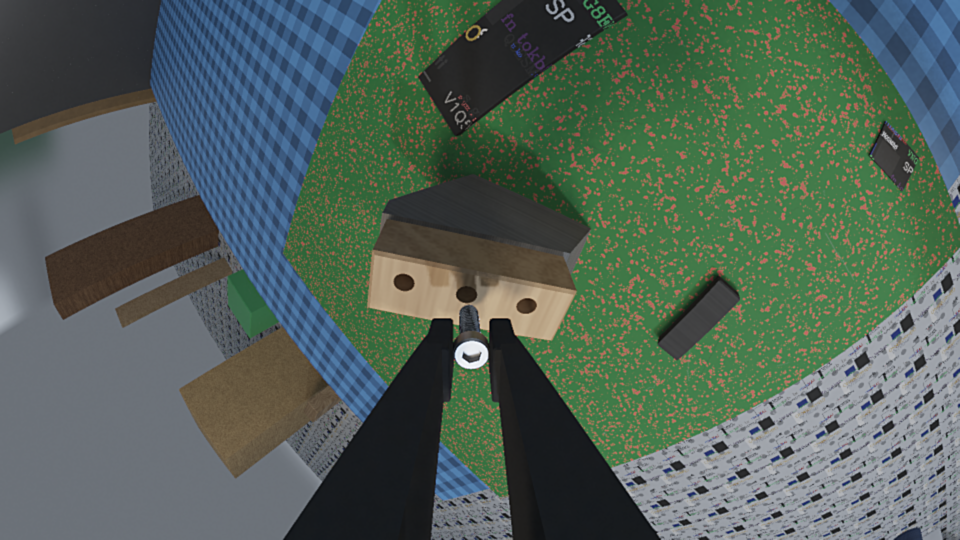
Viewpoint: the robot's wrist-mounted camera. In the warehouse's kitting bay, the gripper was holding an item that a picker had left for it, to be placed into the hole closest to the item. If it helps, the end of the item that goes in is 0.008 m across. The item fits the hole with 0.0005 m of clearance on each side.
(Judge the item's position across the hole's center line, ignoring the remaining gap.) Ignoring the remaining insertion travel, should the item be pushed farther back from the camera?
No.
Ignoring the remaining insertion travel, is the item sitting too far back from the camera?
Yes.
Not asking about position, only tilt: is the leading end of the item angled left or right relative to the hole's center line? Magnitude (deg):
2 deg left
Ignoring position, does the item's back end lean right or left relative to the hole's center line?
Right
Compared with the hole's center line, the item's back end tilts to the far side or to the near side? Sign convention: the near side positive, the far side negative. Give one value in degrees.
13
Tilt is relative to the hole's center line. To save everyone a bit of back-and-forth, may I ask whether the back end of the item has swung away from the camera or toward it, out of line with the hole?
Toward
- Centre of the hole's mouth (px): (466, 294)
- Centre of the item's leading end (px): (468, 312)
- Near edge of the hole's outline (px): (466, 286)
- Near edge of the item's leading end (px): (468, 304)
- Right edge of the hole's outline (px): (477, 295)
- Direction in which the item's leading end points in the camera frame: [-0.06, -0.36, 0.93]
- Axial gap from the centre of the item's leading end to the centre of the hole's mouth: 8 mm
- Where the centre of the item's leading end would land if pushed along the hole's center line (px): (468, 301)
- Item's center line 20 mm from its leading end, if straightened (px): (468, 348)
